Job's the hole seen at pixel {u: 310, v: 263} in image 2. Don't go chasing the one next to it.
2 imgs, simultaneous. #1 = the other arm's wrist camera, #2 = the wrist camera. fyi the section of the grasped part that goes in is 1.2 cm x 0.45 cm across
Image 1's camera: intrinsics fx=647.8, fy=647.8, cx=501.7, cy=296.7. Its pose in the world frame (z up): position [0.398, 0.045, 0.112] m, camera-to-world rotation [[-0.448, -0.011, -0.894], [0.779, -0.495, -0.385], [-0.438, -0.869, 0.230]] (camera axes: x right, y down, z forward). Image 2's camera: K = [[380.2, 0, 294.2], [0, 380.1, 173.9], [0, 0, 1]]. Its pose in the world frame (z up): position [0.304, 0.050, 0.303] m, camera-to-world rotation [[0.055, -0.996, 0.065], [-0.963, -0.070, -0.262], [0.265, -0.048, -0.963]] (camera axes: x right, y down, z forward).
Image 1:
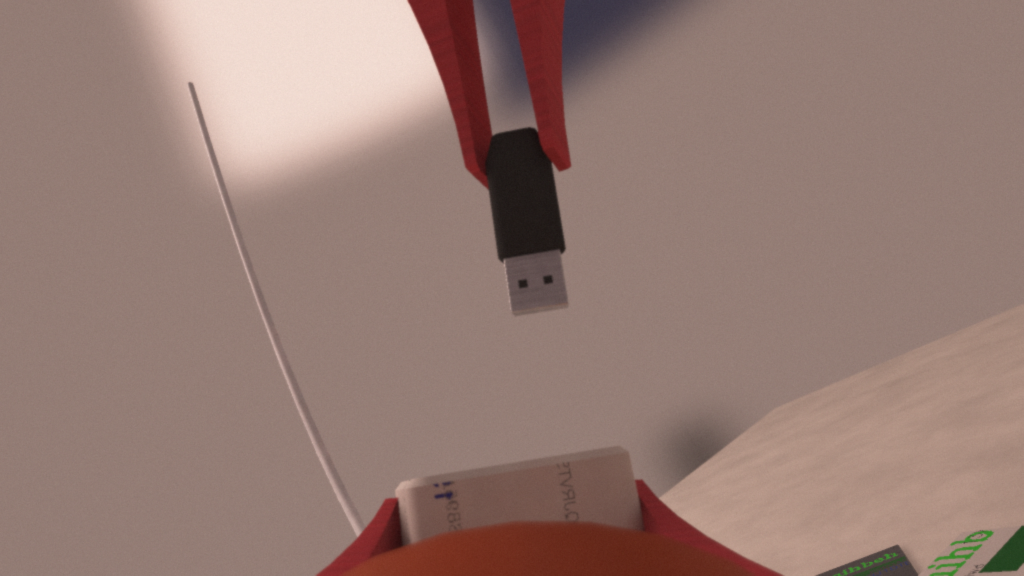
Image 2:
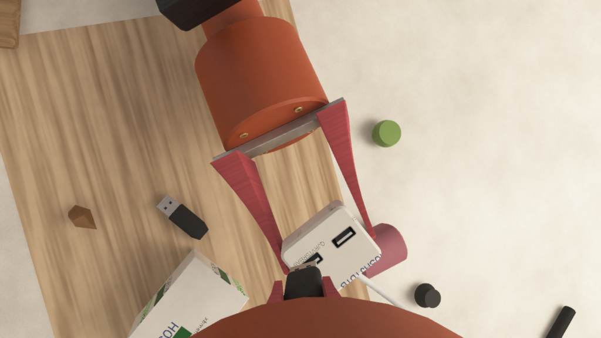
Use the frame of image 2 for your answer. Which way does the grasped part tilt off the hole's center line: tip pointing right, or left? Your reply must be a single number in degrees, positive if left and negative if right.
-2

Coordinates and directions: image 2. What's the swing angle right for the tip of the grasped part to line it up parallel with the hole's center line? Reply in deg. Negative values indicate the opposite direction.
-2

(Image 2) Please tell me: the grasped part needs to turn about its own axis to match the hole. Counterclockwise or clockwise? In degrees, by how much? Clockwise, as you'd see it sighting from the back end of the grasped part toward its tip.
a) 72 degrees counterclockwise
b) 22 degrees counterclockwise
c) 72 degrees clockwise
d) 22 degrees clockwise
b

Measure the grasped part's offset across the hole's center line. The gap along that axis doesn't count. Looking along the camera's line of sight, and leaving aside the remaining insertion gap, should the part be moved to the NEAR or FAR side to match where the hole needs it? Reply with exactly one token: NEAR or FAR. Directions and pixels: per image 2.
FAR

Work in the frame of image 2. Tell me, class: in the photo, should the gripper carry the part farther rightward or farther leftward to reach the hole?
It should carry it farther rightward.

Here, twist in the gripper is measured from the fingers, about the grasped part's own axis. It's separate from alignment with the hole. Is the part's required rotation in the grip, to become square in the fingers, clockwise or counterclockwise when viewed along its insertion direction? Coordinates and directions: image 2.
Clockwise

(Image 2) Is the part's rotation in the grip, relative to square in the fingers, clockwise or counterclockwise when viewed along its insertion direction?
Counterclockwise
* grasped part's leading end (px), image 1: (540, 310)
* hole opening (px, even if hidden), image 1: (558, 456)
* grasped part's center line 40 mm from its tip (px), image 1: (514, 137)
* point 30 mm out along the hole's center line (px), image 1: (534, 318)
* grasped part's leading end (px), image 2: (304, 268)
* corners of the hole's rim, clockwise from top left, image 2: (298, 266), (317, 251), (323, 259), (304, 274)
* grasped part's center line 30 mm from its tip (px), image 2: (303, 294)
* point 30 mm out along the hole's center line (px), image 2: (314, 284)
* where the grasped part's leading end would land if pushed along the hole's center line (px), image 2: (302, 249)
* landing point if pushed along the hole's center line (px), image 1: (566, 454)

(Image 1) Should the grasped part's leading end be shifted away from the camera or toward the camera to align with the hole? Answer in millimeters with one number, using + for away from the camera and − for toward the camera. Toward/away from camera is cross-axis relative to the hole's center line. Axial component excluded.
+8.3

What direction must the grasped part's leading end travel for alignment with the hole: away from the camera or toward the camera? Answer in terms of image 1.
away

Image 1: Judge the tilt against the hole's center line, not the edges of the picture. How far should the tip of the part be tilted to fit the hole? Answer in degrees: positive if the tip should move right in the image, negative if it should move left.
+2°

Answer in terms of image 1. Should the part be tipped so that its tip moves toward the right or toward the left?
Its tip should move toward the right.
